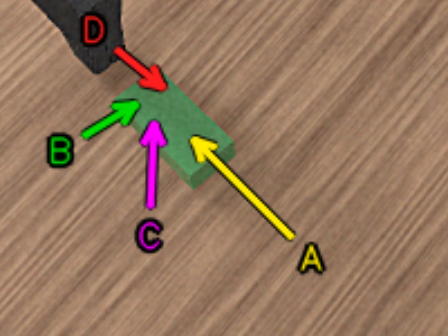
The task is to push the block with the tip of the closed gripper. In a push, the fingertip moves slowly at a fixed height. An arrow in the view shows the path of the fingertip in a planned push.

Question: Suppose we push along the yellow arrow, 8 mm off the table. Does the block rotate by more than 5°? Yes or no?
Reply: No
